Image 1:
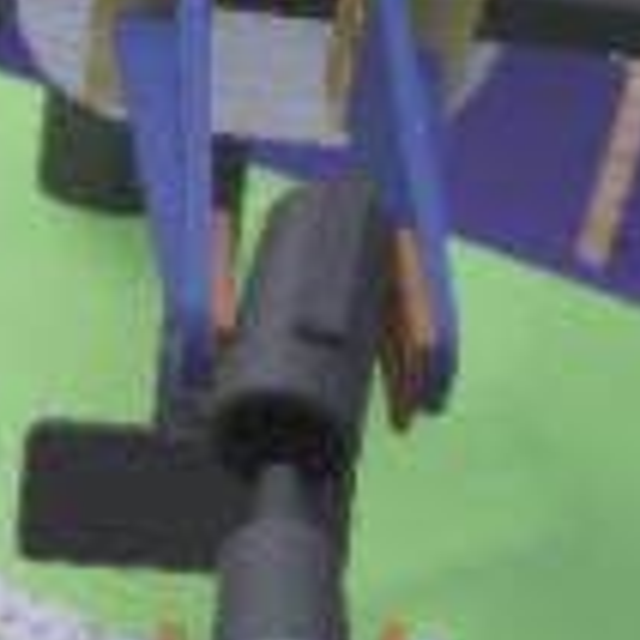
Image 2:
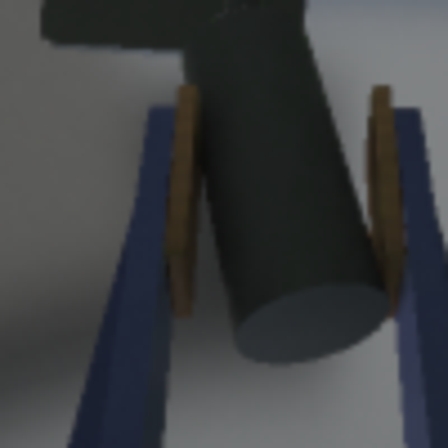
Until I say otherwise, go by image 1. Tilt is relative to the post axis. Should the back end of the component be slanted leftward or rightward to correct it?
It should be slanted leftward.
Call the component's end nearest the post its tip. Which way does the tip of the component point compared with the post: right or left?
Left
